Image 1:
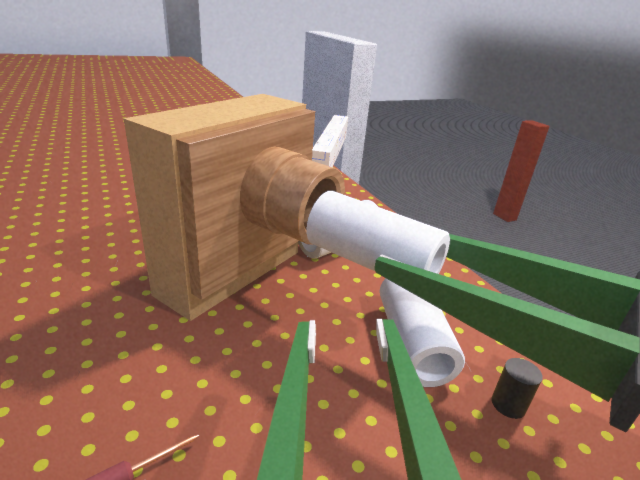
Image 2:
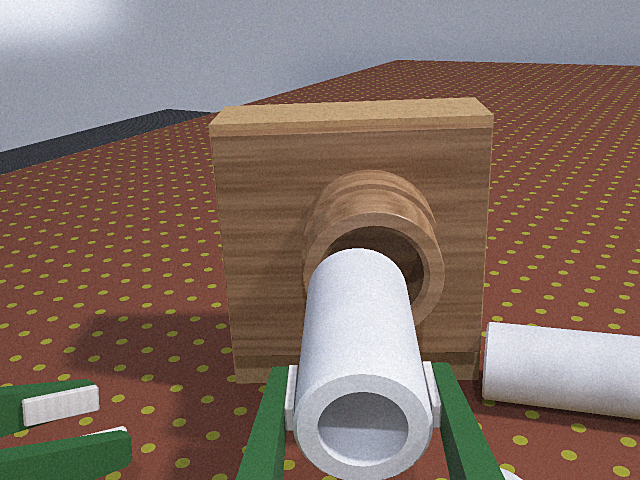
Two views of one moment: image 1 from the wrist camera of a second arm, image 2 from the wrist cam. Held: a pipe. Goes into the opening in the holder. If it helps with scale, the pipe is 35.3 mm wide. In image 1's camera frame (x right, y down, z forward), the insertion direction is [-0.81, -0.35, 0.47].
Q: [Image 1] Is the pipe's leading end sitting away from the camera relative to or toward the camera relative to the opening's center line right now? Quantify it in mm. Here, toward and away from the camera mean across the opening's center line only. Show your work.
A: Image 1: tip at (323, 217), opening at (323, 207)
Image 2: tip at (357, 293), opening at (373, 278)
Let g be the gap along the axis, d the offset away from image 1's camera, and s the offset downward in image 1
s ≈ 6.2 mm
In image 1 it looks 2.6 mm out along the axis: 0.87 g + 0.49 d - 0.01 s = 2.6
In image 2 it looks -6.3 mm across the axis (right is positive): 0.82 d - 0.57 s = -6.3
Solving: g = 5.0 mm, d = -3.4 mm
Answer: Toward, 3.4 mm

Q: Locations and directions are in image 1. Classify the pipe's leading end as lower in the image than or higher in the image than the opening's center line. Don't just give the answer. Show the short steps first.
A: Tip at (323, 217), opening at (323, 207)
Gap along the axis ≈ 5.0 mm
Pushed straight in, it lands at (317, 215)
Its miss has a component of 9.8 px down in the image
Scale that way ≈ 1.58 px/mm
Offset = 9.8 / 1.58 = 6.2 mm
Answer: Lower

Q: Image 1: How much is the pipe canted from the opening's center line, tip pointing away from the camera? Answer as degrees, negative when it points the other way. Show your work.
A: Tip at (323, 217)
50 mm back along its center line: (395, 246)
If it were straight, that would be at (395, 246)
The difference has a component of 0.1 px away from the camera
At about 0.56 px/mm, that's 0.1 / 0.56 = 0.2 mm
Its back end leans asin(0.2 / 50) = 0° that way
Answer: 0
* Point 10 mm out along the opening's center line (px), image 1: (336, 212)
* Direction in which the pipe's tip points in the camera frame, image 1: [-0.81, -0.35, 0.47]
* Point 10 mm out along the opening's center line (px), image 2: (374, 290)
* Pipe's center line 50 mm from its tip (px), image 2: (360, 373)
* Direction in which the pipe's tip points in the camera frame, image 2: [0.03, -0.38, 0.92]
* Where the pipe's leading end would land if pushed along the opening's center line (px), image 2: (356, 287)

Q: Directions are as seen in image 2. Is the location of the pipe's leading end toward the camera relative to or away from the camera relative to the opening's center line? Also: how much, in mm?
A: Away, 3.3 mm

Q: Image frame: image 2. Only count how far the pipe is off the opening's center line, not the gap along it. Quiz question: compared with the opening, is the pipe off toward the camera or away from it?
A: Away from it
